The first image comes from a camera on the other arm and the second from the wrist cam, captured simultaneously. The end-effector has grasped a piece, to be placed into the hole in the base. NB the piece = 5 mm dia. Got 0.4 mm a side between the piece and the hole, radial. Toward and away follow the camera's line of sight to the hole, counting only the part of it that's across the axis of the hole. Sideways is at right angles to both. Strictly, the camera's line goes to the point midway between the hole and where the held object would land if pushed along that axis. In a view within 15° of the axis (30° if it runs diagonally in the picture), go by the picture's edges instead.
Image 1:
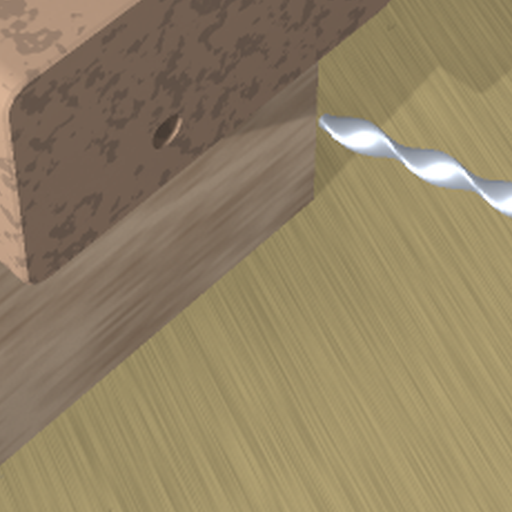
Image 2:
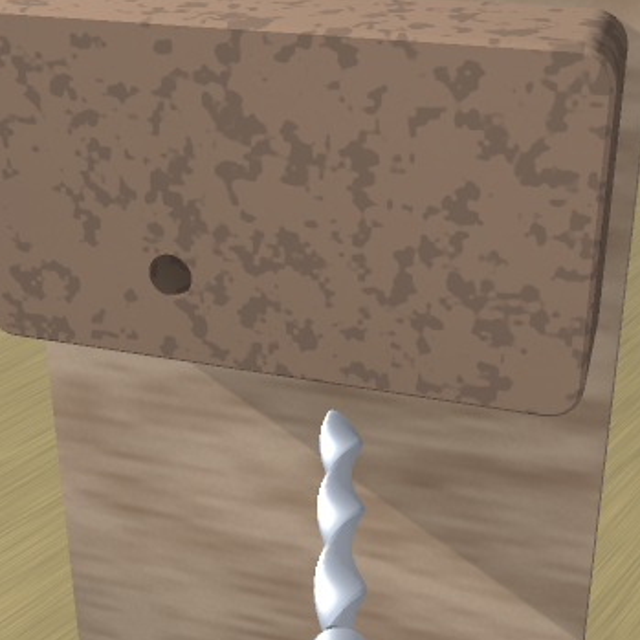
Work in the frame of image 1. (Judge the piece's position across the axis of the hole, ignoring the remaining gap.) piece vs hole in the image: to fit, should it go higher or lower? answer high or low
low
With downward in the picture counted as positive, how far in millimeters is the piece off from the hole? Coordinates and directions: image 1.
-15 mm
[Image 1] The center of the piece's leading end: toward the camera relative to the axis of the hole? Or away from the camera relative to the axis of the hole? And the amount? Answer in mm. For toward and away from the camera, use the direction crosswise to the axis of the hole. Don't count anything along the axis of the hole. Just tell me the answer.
away, 23 mm
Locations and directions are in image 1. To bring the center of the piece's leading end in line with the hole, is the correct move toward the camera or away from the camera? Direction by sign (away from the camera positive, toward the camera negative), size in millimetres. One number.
-23
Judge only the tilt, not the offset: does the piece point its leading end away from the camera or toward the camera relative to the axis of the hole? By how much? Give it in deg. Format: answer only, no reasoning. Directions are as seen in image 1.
toward, 8°
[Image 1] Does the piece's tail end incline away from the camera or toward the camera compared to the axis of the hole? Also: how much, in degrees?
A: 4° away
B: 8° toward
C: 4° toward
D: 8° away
D
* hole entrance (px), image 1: (166,131)
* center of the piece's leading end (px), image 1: (324,120)
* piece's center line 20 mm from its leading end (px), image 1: (446,171)
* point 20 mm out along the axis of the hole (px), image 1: (268,212)
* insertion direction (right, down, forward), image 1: [-0.71, -0.50, 0.49]
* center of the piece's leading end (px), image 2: (341,425)
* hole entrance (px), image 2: (170,275)
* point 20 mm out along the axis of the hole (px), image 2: (95,350)
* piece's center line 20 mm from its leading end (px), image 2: (341,532)
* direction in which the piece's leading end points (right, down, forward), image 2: [0.03, -0.41, 0.91]
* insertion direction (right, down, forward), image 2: [0.30, -0.40, 0.87]
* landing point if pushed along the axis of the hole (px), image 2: (360,390)
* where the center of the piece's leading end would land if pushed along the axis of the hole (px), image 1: (284,90)
